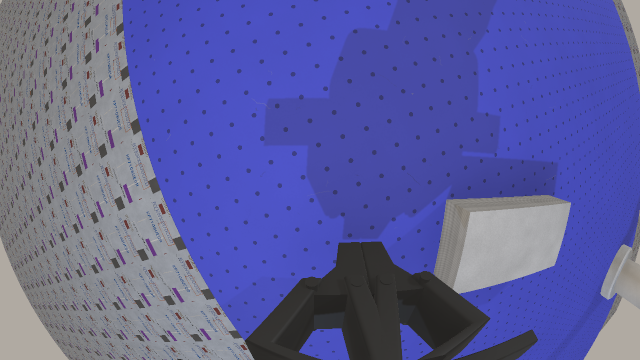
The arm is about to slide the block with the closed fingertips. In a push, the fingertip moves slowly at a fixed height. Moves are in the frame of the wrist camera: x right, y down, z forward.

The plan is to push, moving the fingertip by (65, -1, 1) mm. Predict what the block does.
It slides along with almost no turn.

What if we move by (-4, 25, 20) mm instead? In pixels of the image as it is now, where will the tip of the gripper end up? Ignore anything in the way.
(344, 290)

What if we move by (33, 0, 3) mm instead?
(422, 255)

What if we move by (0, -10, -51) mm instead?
(389, 292)
